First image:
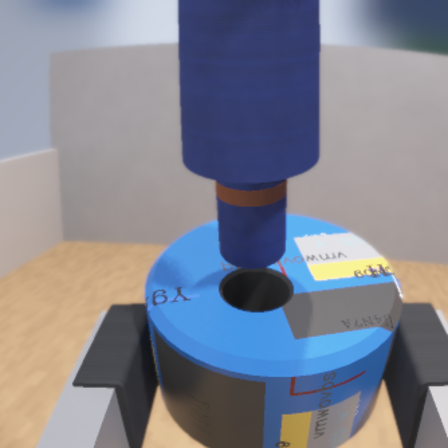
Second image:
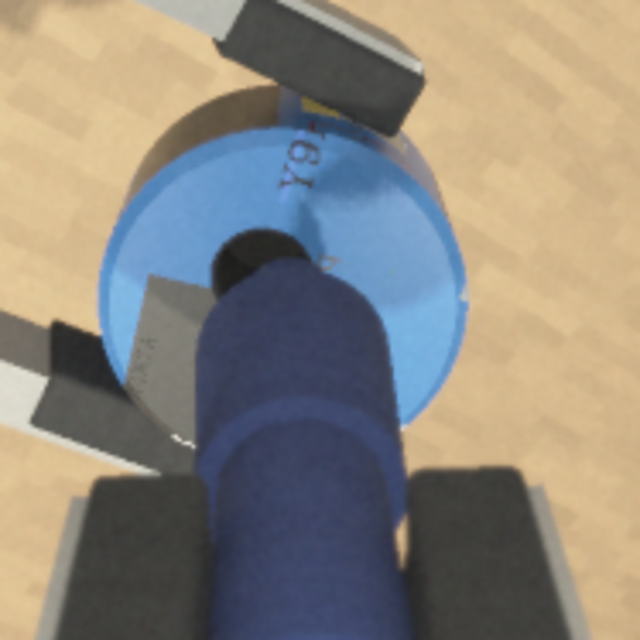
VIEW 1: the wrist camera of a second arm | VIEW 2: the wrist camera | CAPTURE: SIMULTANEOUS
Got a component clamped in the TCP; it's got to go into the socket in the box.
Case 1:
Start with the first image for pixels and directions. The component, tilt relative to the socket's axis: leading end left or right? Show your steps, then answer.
Leading end at (252, 250)
30 mm back along its center line: (250, 107)
If it were straight, that would be at (256, 107)
The difference has a component of 6.6 px left
At about 5.8 px/mm, that's 6.6 / 5.8 = 1.1 mm
Its back end leans asin(1.1 / 30) = 2° that way, so its leading end points right
So: right
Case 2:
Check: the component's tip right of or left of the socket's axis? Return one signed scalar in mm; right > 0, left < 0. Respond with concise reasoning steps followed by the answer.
Leading end at (252, 250), socket at (256, 288)
Gap along the axis ≈ 6.4 mm
Pushed straight in, it lands at (252, 276)
Its miss has a component of 4.4 px left
Scale that way ≈ 4.85 px/mm
Offset = 4.4 / 4.85 = 0.9 mm
So: -0.9
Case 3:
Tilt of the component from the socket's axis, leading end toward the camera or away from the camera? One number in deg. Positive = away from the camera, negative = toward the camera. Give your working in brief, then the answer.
Leading end at (252, 250)
30 mm back along its center line: (250, 107)
If it were straight, that would be at (256, 107)
The difference has a component of 0.3 px away from the camera
At about 1.72 px/mm, that's 0.3 / 1.72 = 0.2 mm
Its back end leans asin(0.2 / 30) = 0° that way
So: 0
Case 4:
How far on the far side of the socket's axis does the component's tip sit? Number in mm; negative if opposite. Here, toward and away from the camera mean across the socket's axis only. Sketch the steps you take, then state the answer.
The first image: leading end at (252, 250), socket at (256, 288)
The second image: leading end at (289, 300), socket at (262, 277)
Let g be the gap along the axis, d the offset away from the first image's camera, and s the offset to the right in the first image
s ≈ -0.9 mm
In the first image it looks 7.5 mm out along the axis: 0.79 g + 0.61 d = 7.5
In the second image it looks 4.0 mm across the axis (right is positive): 0.91 d - 0.41 s = 4.0
Solving: g = 6.4 mm, d = 4.0 mm
So: 4.0
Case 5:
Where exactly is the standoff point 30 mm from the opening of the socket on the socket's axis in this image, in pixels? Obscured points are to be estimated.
(260, 150)
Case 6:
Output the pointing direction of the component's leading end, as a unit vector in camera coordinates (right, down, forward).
[-0.01, 0.76, 0.65]
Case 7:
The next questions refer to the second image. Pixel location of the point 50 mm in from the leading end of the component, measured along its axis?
(299, 467)
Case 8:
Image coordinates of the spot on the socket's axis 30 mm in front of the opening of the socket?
(257, 365)
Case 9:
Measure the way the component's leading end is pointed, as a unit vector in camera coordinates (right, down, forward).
[-0.06, -0.48, 0.87]
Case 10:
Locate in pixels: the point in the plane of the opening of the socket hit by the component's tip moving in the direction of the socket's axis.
(289, 283)
